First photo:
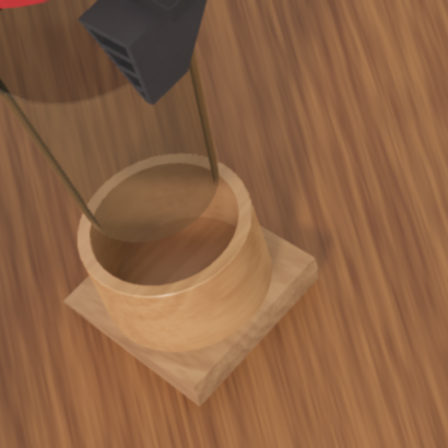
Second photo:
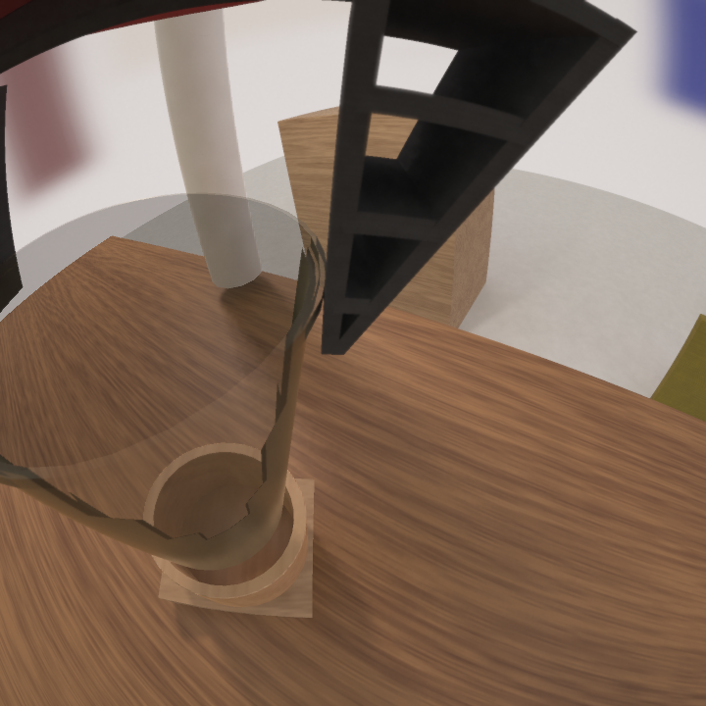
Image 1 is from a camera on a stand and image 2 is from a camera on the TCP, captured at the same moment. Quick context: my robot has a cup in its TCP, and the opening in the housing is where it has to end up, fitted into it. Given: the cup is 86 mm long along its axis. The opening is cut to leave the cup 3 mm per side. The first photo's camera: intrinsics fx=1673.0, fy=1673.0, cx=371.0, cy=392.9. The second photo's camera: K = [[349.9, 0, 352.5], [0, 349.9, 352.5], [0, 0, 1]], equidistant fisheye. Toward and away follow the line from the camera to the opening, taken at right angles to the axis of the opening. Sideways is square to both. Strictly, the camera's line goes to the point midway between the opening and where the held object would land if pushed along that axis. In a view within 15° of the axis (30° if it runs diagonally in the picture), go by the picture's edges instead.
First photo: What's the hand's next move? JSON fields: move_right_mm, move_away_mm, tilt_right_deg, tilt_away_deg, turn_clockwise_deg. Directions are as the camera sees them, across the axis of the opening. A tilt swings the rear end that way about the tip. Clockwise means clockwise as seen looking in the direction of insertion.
{"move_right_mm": -0.8, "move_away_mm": -1.0, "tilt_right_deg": 0, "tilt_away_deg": 0, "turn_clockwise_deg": 0}
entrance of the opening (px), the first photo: (163,223)
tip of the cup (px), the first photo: (150,185)
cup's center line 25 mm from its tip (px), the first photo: (131,141)
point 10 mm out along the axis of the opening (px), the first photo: (157,206)
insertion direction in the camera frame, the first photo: [0.15, 0.52, 0.84]
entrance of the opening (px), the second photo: (220,514)
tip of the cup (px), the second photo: (208,496)
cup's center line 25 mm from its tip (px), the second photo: (187,462)
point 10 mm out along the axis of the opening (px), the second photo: (215,505)
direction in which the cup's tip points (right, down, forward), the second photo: [-0.10, 0.72, 0.69]
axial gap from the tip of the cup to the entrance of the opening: 21.4 mm
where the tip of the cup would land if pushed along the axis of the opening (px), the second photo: (221,517)
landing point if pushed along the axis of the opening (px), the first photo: (165,220)
